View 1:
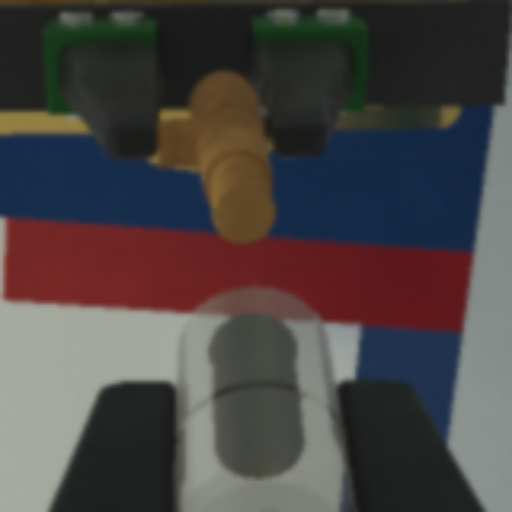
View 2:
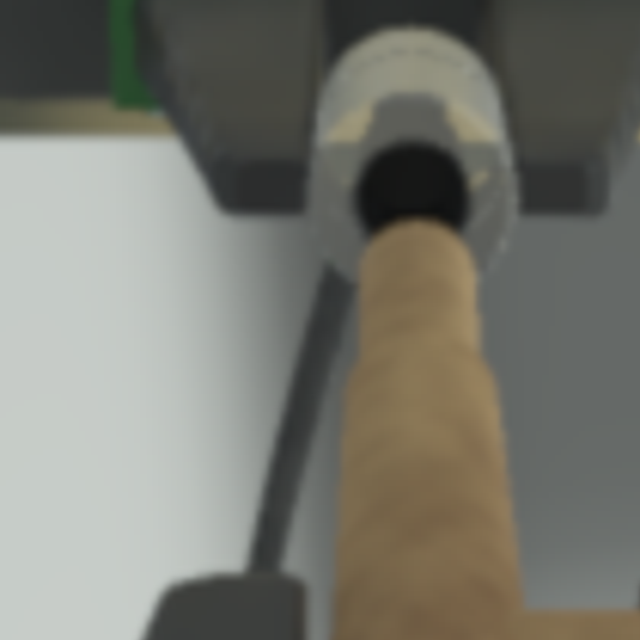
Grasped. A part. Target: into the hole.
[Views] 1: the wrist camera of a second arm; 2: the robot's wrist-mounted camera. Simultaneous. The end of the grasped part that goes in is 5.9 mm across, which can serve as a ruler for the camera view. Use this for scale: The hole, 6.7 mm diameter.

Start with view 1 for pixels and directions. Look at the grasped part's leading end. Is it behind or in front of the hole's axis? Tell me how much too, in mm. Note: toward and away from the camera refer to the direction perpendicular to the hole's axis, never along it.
1.3 mm in front
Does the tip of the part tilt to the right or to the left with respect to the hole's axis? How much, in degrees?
2 deg right
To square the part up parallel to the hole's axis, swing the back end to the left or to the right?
right
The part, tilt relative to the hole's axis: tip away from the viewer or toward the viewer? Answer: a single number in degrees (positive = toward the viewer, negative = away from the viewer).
13
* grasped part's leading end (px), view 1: (243, 213)
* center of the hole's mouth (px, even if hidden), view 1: (253, 351)
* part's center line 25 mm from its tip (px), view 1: (233, 160)
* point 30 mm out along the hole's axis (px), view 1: (241, 189)
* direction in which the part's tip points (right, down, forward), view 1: [0.01, 0.42, -0.91]
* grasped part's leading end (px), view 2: (416, 273)
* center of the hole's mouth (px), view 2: (412, 201)
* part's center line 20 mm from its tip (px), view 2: (423, 482)
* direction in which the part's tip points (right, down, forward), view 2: [0.00, -0.62, 0.78]
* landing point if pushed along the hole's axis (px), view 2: (412, 179)
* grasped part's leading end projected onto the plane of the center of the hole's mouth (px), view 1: (252, 338)
